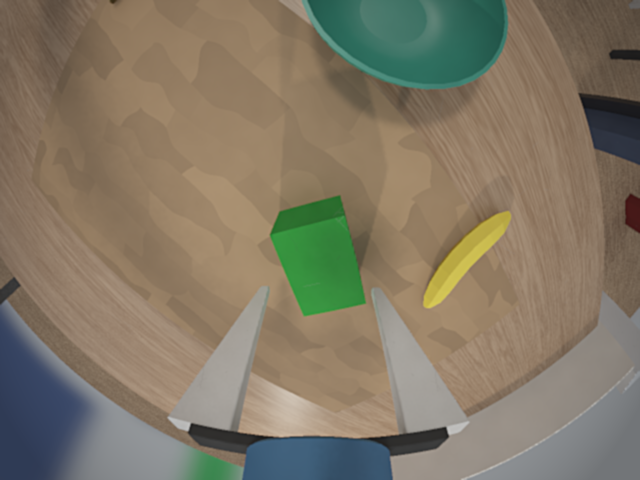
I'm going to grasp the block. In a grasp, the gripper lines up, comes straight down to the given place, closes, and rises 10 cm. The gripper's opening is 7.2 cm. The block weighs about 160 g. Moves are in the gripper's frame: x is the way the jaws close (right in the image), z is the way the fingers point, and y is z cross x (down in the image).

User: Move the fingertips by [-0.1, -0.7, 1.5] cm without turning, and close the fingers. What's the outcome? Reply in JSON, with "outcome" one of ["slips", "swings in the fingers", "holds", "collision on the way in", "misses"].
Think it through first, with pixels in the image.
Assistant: Open fingertips: [270, 268] and [368, 269]
Their height above the table: 4.0 cm
Way in: clear.
The fingers overlap it by 0.4 cm from their tips.
Width at the pads: 5.4 cm
Once gripped, the pads press on it about 15° from head-on.
Weight: about 160 g
Center of mass: [321, 256], 0.1 cm horizontally from the middle of where it's gripped
The pads can hold that.
Answer: {"outcome": "holds"}

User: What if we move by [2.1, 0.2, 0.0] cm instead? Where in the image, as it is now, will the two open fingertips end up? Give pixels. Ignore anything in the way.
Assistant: [299, 291] and [399, 291]

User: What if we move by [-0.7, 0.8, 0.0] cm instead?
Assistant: [260, 297] and [360, 299]

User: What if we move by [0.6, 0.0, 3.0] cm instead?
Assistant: [283, 266] and [373, 267]

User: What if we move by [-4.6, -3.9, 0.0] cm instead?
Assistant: [199, 238] and [305, 240]

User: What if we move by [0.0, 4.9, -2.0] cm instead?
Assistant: [272, 354] and [366, 356]

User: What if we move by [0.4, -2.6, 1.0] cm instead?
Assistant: [275, 250] and [379, 251]

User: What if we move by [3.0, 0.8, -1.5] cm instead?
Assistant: [310, 313] and [413, 311]
